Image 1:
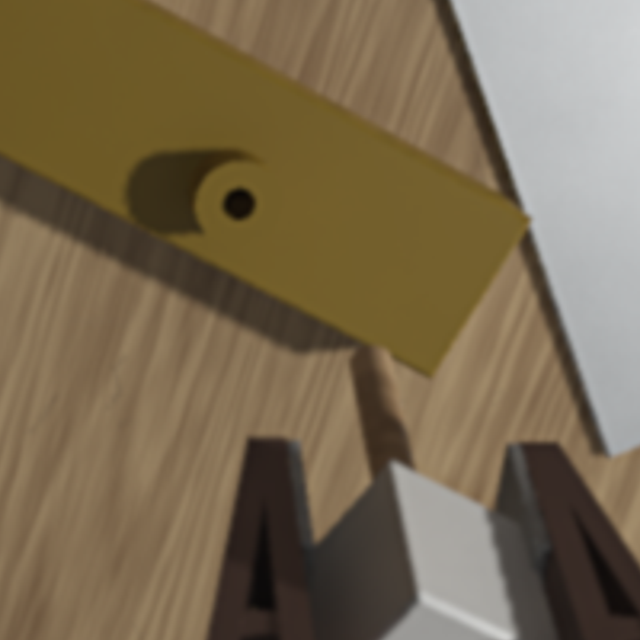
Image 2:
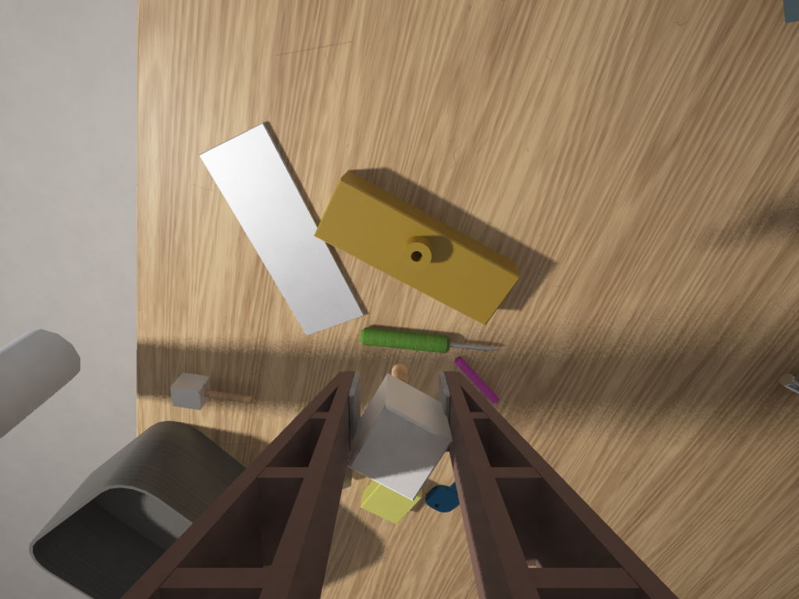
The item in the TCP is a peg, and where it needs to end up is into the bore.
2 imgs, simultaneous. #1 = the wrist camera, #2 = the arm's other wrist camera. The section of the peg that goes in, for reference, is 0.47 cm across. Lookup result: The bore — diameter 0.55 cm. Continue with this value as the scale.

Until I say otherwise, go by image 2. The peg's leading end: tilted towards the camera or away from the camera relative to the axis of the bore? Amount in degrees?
away, 16.3°
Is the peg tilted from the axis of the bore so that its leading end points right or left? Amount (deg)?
left, 2.8°
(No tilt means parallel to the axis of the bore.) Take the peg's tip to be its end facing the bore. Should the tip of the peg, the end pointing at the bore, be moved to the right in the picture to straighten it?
Yes
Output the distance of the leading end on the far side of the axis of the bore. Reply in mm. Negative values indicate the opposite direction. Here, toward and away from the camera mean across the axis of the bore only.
4
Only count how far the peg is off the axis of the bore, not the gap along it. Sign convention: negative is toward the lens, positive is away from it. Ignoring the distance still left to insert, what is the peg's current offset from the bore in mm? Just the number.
4
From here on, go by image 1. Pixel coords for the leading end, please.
[369, 362]
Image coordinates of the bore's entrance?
[239, 204]
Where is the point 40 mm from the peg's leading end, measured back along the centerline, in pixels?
[422, 611]
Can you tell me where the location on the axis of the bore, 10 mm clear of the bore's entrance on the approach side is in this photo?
[248, 219]
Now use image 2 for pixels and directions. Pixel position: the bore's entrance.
[416, 256]
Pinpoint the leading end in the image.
[399, 371]
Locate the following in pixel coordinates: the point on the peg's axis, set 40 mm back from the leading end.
[399, 432]
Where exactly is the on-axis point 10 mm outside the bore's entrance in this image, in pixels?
[415, 264]
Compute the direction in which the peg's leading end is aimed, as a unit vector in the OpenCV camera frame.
[0.00, -0.19, 0.98]
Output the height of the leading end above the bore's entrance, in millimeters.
89 mm
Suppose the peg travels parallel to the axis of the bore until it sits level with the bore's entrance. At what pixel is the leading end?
[414, 263]
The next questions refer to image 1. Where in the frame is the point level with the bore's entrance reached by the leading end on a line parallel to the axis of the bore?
[245, 183]
